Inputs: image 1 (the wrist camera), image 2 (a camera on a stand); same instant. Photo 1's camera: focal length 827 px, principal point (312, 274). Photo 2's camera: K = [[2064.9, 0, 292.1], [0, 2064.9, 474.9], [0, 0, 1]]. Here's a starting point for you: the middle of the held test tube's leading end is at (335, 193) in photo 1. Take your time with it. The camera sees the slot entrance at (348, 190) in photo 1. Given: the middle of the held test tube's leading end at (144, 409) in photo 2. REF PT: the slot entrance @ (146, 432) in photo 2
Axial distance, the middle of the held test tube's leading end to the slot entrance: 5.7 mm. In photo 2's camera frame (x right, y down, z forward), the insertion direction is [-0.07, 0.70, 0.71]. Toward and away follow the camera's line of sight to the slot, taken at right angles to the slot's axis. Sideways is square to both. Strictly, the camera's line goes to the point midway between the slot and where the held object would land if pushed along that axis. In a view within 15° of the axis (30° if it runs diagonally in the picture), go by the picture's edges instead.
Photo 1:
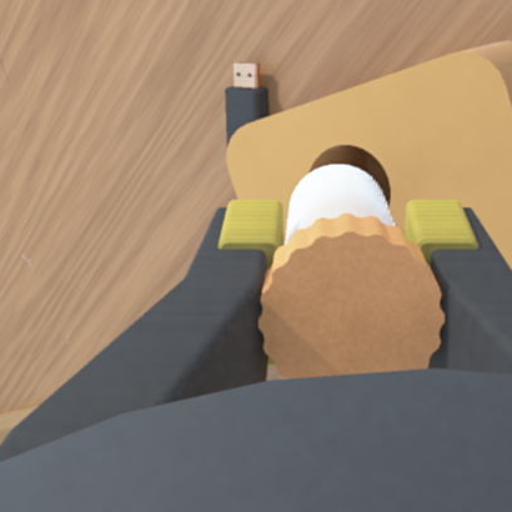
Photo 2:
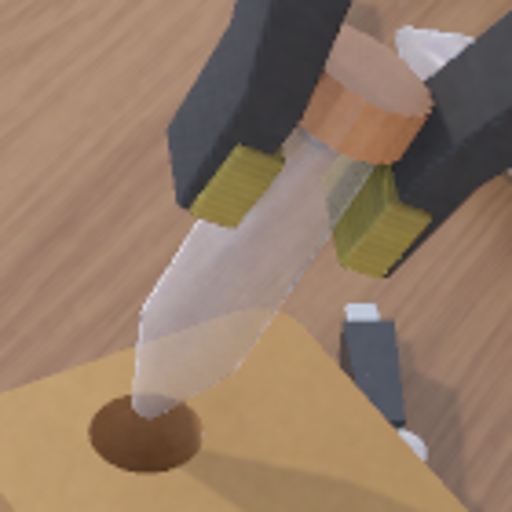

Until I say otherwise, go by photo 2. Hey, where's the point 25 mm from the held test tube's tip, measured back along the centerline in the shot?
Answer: (208, 310)
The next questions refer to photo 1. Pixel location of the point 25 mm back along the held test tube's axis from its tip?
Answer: (339, 221)
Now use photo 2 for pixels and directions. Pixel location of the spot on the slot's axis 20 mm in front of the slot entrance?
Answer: (148, 352)
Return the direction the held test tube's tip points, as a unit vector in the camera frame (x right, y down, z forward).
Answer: [-0.50, 0.69, 0.53]
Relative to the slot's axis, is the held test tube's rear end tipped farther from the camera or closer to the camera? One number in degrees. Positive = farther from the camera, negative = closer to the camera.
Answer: 7
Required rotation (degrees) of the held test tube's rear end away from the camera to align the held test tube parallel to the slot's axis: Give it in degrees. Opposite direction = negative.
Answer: -7
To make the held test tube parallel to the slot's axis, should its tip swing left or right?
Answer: right
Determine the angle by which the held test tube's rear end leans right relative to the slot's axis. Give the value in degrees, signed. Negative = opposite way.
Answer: 26
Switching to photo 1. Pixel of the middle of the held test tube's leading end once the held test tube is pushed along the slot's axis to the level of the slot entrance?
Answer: (346, 188)
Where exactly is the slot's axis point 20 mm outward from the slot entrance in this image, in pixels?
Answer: (308, 210)
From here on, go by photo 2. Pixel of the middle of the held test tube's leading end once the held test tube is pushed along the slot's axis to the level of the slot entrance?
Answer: (143, 431)
